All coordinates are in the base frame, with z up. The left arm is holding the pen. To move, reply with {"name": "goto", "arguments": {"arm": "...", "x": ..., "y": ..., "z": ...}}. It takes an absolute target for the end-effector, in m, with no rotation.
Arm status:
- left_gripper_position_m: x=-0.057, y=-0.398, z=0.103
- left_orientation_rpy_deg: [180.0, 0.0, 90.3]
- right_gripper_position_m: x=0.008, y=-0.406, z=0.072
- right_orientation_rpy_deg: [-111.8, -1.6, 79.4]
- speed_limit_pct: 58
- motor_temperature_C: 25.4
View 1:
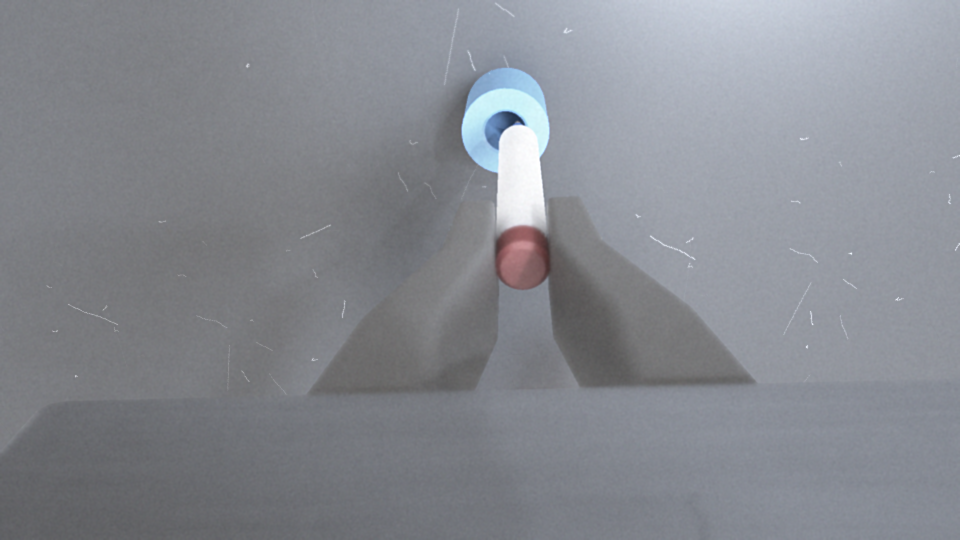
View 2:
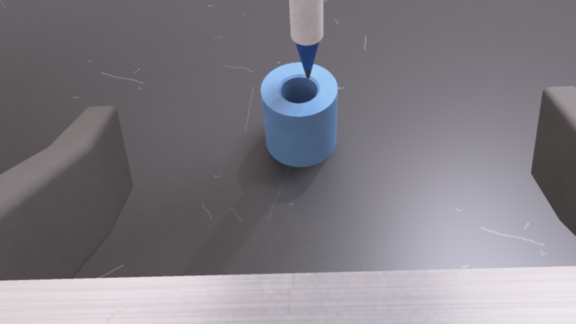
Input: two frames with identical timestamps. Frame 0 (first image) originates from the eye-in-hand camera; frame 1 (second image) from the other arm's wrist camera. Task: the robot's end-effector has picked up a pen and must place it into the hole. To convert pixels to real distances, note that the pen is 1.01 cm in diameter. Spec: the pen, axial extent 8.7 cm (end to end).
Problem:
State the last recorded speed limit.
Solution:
58%
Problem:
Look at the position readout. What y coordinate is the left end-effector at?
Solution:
-0.398
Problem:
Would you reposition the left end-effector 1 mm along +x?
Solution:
{"name": "goto", "arguments": {"arm": "left", "x": -0.056, "y": -0.398, "z": 0.103}}
